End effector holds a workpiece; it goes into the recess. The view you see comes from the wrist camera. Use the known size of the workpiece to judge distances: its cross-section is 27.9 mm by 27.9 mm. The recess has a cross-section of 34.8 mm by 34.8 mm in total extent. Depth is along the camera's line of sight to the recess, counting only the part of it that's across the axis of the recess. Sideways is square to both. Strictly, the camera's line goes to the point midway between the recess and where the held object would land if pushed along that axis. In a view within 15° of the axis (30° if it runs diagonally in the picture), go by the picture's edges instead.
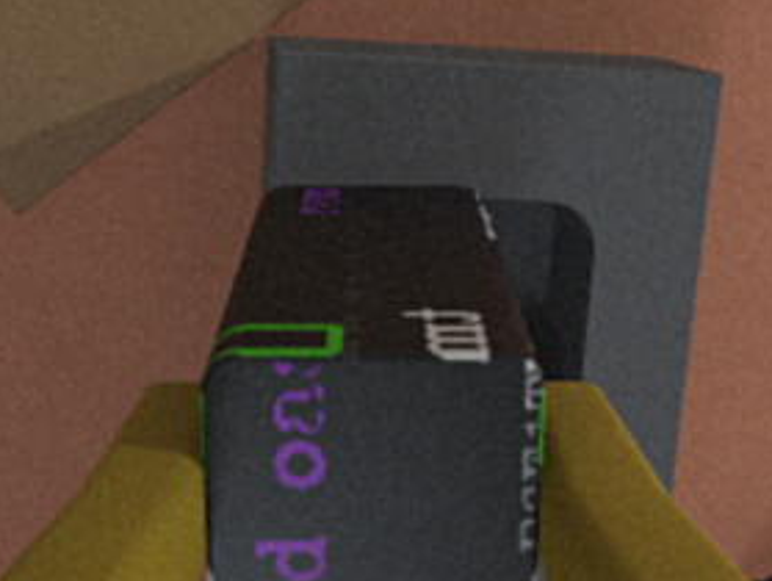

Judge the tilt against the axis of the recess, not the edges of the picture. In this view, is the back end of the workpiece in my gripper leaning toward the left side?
Yes

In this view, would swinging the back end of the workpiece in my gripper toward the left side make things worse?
Yes

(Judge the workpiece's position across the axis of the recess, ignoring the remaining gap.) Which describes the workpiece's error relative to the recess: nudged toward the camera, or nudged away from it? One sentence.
It's nudged toward the camera.

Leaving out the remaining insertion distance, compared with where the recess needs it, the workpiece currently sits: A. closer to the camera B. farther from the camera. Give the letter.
A

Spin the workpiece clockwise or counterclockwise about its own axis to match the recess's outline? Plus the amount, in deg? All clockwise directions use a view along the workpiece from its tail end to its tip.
Clockwise, 4°

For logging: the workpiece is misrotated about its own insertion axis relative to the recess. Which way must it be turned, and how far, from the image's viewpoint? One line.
clockwise 4 degrees
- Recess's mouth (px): [459, 327]
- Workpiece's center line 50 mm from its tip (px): [372, 441]
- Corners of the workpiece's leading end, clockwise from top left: [261, 189], [483, 189], [478, 398], [266, 398]
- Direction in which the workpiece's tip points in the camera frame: [0.00, -0.34, 0.94]
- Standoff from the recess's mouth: 12 mm
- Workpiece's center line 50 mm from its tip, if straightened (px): [426, 416]
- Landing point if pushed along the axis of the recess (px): [363, 276]
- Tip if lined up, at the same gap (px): [474, 350]
